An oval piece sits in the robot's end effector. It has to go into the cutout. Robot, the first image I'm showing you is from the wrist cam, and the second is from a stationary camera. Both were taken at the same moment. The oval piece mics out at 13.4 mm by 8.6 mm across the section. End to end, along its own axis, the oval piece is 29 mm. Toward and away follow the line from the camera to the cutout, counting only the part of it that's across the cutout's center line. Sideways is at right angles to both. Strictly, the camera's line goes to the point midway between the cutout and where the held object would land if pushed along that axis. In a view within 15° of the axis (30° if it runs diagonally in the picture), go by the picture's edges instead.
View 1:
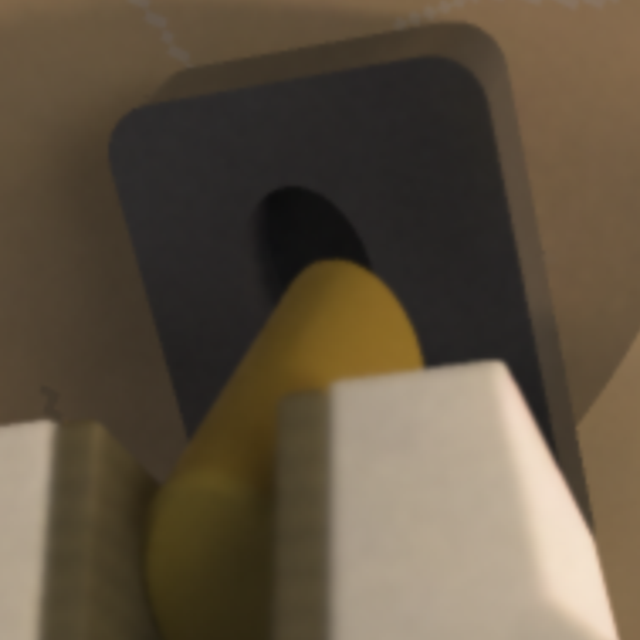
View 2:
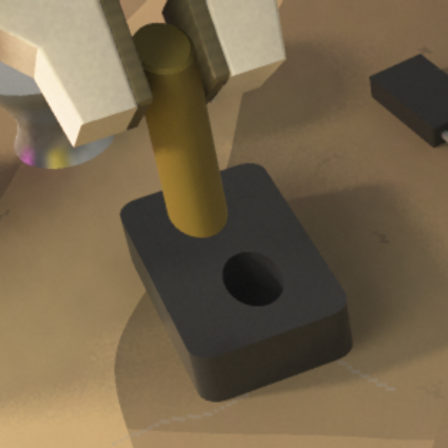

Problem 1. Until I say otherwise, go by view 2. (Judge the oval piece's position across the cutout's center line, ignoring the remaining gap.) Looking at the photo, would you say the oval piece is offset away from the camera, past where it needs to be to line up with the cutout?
No

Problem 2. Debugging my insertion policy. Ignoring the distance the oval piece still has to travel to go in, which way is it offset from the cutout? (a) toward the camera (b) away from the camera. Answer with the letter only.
a

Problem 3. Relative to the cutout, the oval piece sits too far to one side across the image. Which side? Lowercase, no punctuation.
left

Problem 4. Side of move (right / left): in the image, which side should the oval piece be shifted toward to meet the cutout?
Right
